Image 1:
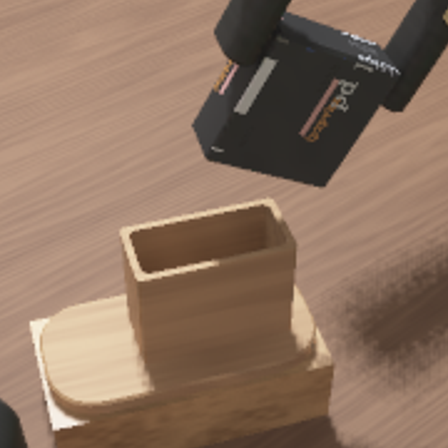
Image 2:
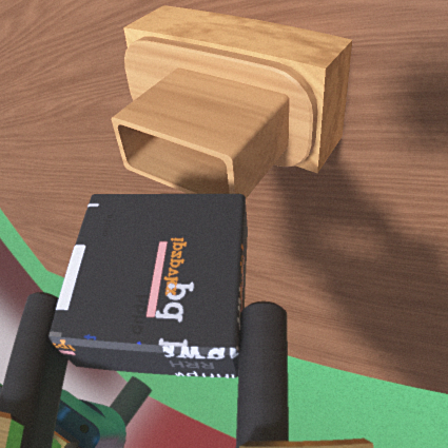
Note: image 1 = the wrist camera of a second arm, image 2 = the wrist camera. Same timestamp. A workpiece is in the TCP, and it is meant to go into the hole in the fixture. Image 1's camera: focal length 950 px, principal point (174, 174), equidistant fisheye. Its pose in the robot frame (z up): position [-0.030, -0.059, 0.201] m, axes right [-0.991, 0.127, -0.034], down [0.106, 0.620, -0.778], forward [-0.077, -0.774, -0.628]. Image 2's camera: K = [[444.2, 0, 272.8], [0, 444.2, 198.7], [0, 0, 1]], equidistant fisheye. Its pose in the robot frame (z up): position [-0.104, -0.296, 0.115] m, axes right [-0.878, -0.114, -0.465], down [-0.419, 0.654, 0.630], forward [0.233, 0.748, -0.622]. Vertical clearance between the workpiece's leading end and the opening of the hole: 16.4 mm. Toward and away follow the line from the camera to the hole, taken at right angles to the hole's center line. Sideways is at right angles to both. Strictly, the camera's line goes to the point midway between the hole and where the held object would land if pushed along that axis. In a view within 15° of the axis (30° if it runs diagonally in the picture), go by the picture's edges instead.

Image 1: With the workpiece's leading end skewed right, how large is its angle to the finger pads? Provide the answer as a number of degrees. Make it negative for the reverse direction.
0.0

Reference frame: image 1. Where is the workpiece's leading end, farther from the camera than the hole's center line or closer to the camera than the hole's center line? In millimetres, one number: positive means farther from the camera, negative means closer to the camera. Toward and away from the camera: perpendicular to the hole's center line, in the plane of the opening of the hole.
8

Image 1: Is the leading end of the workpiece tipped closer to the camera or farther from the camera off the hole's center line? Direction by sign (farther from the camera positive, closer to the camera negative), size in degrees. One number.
-6.0

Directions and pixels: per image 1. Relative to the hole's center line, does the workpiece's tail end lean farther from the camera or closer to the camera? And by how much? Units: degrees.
6.0° farther

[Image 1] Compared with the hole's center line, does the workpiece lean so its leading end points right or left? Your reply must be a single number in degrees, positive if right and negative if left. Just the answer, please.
-27.3

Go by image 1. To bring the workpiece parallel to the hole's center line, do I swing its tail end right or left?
left

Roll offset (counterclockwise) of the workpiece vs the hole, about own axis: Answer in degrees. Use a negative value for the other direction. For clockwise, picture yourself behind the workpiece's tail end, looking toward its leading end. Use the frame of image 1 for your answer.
-1.1

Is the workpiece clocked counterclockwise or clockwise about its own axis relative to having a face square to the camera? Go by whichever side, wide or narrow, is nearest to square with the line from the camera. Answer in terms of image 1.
counterclockwise

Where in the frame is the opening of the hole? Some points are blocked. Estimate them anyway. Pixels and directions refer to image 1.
(207, 237)

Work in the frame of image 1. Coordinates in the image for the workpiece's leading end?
(258, 158)

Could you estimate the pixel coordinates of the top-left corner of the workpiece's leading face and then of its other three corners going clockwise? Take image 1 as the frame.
(193, 129), (304, 157), (320, 187), (206, 160)

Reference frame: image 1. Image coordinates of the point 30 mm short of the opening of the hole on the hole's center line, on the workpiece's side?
(206, 131)

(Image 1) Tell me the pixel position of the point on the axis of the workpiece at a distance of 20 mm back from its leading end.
(302, 88)

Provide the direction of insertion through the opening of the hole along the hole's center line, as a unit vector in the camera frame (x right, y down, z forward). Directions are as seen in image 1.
[0.03, 0.78, 0.63]

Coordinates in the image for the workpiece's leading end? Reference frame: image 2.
(170, 211)

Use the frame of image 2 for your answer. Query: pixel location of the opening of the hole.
(170, 163)

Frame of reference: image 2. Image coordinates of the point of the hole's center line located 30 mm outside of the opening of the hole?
(90, 244)

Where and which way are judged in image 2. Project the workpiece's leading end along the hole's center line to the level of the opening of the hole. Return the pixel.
(212, 165)

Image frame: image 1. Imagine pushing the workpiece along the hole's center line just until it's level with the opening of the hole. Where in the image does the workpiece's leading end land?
(256, 214)

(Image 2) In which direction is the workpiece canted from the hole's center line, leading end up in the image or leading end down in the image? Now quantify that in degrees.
23.3° up

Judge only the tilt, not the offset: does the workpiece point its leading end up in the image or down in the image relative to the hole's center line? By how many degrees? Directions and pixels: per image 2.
23.3° up
